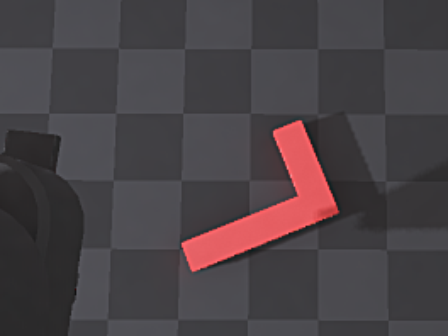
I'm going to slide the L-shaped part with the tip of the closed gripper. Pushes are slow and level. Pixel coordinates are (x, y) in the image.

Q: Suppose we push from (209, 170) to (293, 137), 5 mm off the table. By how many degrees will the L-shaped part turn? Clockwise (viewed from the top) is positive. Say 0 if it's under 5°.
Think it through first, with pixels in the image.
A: In the image, it goes mostly right.
The center of mass is at (273, 206).
The push's line passes above the center of mass.
Pushing right, above the center of mass, turns it clockwise.
Answer: 18
